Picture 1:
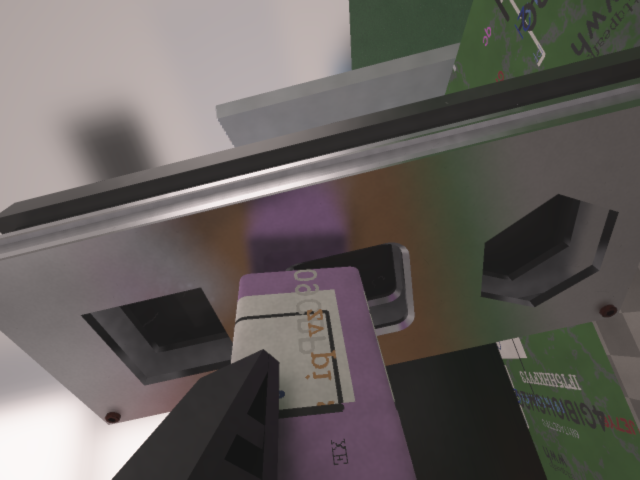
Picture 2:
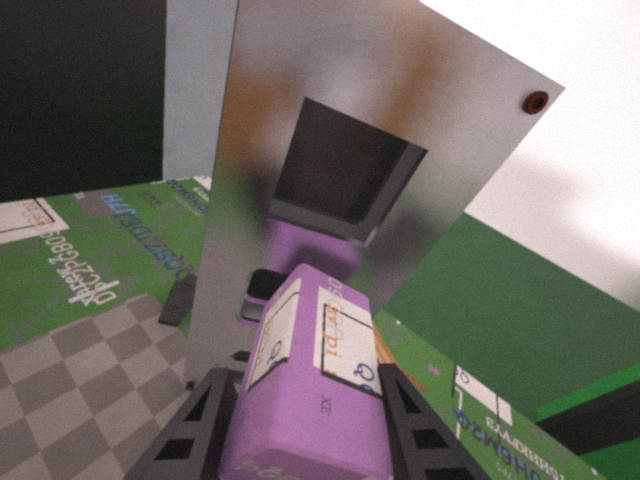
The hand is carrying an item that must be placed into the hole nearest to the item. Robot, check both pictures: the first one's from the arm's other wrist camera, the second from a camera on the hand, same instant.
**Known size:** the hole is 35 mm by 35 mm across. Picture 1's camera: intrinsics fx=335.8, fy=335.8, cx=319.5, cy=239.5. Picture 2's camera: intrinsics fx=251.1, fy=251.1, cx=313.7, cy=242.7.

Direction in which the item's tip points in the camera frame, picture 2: [0.07, -0.57, 0.82]
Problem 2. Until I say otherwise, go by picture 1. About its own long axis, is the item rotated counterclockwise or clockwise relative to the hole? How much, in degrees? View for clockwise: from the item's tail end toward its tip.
12° clockwise
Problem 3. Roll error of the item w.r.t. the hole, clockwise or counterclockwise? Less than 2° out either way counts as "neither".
Clockwise
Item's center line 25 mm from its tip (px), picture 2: [309, 363]
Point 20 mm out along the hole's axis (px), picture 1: [365, 353]
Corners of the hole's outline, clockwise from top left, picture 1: [283, 271], [402, 244], [410, 325], [311, 346]
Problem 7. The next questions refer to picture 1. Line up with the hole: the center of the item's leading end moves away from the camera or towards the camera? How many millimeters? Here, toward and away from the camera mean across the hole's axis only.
7.3 mm away
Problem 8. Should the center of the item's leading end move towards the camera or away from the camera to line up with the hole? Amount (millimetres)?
7.3 mm away
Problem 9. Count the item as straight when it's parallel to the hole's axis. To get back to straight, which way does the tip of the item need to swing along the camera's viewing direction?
Away from the camera
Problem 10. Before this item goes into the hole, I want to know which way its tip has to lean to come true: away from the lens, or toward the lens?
Away from the lens
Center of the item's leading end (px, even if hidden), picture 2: [314, 302]
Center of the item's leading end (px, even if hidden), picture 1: [301, 307]
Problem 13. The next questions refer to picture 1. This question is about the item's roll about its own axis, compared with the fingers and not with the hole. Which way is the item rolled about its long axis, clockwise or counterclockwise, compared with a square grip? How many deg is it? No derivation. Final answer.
32° clockwise
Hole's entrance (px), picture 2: [284, 306]
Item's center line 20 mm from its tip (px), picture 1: [306, 372]
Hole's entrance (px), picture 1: [352, 300]
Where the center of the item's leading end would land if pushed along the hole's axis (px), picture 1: [300, 291]
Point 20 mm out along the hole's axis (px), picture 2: [280, 349]
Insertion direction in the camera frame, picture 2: [-0.02, -0.60, 0.80]
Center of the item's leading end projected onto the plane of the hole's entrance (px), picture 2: [314, 289]
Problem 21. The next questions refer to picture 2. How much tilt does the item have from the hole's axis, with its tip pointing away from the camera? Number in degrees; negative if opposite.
2
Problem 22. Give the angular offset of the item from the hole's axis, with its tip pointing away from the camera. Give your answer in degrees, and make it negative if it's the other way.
2
